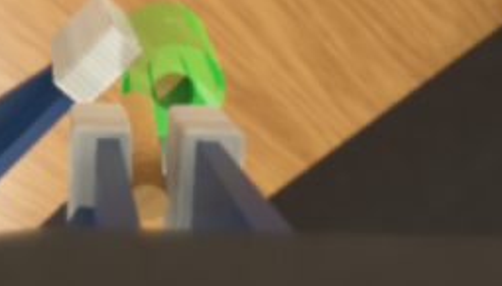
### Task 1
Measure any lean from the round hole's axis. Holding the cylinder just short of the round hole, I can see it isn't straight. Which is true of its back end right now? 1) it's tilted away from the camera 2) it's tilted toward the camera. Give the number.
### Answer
1
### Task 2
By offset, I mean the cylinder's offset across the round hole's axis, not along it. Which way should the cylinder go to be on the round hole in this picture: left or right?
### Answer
right
